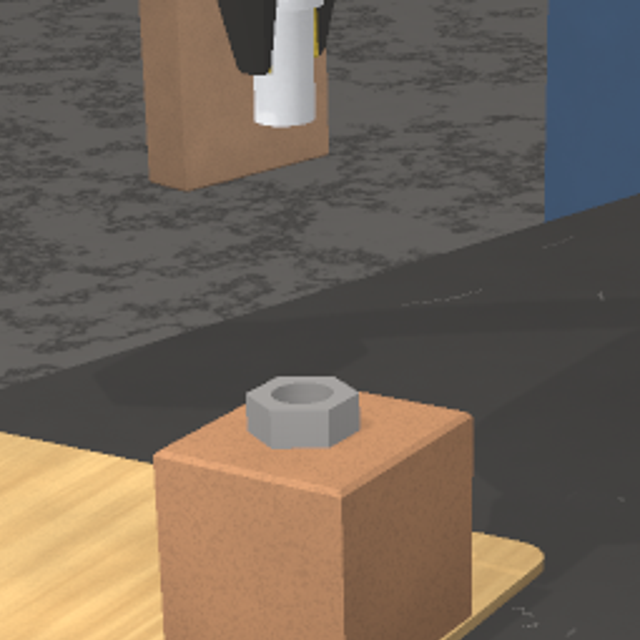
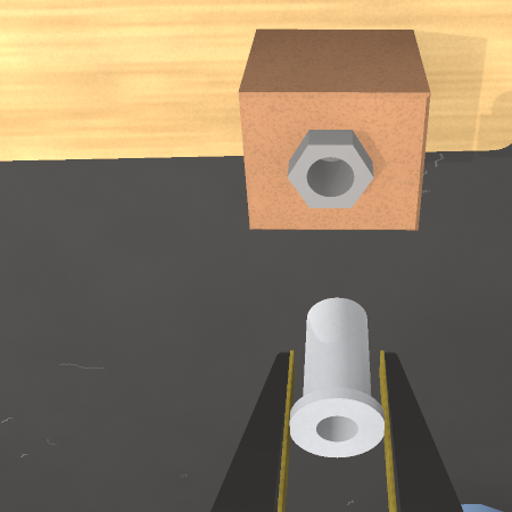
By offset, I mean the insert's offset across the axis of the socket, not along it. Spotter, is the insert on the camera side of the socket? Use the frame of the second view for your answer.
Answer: Yes
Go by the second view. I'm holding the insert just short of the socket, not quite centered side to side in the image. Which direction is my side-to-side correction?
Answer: Leftward.
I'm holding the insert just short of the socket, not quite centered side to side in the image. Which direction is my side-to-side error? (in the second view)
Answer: Rightward.
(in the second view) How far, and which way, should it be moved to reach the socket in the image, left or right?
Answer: 1.7 mm left
